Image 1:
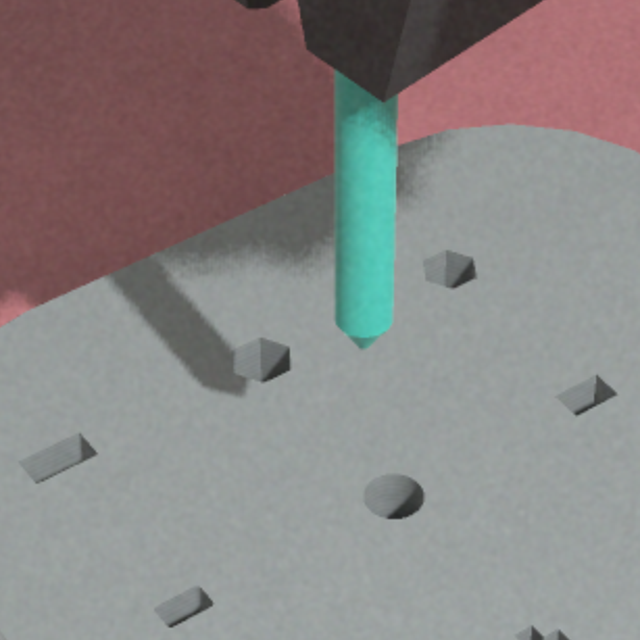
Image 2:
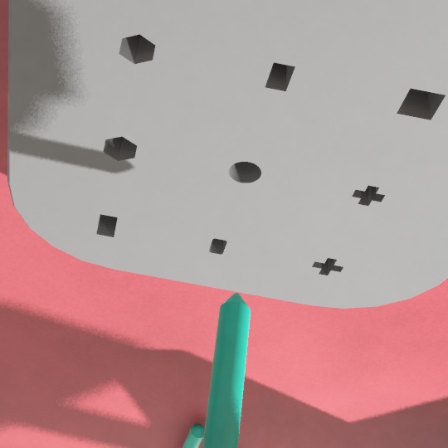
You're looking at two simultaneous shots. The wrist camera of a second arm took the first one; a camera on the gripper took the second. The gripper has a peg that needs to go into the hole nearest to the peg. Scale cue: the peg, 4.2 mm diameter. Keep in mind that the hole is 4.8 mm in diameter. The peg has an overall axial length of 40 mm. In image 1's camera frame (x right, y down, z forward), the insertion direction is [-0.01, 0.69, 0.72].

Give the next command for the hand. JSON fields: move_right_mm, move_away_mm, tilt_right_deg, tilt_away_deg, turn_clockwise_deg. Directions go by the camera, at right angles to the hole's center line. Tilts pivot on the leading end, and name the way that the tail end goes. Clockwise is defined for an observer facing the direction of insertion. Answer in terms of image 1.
{"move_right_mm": 2.4, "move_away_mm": 2.7, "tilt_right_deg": 0, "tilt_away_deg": -3, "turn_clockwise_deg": 0}
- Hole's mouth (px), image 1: (393, 496)
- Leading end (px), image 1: (363, 344)
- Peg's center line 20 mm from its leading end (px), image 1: (366, 116)
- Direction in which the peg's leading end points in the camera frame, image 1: [-0.01, 0.73, 0.69]
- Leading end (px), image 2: (236, 295)
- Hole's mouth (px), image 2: (244, 172)
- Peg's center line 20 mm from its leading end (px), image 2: (222, 429)
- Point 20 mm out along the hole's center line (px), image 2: (237, 286)
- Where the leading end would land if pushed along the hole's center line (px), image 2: (244, 188)
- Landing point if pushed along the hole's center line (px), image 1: (362, 521)
